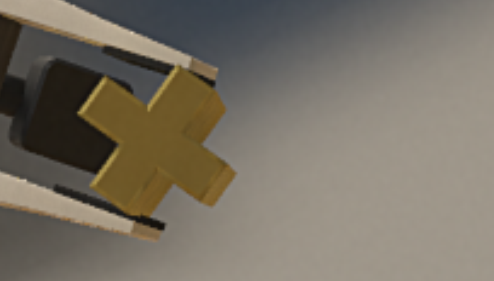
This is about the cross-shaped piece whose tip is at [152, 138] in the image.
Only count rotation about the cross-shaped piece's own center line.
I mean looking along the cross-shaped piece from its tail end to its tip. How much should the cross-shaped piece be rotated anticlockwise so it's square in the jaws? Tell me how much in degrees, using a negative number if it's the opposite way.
-16
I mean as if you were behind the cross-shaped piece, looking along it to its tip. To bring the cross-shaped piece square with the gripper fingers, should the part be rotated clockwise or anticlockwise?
clockwise
